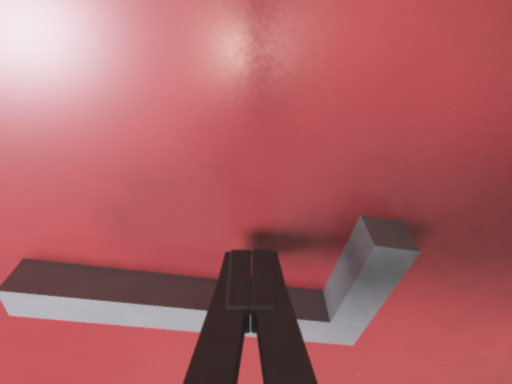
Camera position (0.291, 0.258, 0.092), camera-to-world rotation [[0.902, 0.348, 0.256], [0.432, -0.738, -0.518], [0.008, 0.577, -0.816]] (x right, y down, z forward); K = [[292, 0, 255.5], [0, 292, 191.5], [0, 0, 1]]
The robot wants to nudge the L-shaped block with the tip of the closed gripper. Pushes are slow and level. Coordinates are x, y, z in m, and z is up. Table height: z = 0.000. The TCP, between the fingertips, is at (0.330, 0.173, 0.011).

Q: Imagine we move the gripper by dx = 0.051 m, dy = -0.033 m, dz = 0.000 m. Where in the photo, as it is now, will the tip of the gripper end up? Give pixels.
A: (312, 330)

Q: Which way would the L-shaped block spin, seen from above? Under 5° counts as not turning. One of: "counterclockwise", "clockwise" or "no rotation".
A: clockwise

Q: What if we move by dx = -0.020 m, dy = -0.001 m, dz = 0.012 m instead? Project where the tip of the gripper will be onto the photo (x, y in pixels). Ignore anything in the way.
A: (199, 274)

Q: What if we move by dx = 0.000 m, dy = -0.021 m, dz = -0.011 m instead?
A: (233, 271)
